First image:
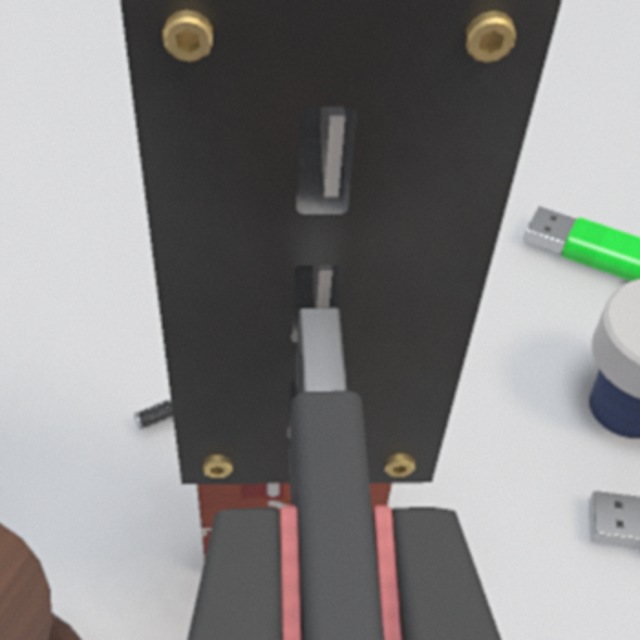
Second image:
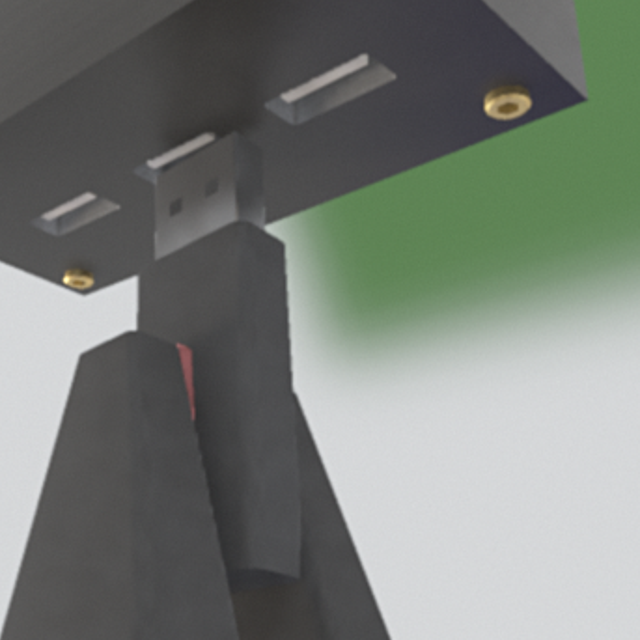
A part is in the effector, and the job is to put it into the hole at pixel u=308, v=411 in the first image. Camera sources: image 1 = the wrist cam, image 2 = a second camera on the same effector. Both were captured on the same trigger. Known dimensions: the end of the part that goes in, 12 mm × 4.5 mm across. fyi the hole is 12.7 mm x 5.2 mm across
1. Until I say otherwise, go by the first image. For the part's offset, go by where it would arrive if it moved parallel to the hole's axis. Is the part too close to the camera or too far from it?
Too close

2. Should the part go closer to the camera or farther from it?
Farther

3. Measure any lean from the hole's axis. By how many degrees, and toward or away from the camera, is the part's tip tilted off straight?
5 degrees, toward the camera.

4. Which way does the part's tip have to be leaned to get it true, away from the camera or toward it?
Away

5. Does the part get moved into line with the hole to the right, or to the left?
left
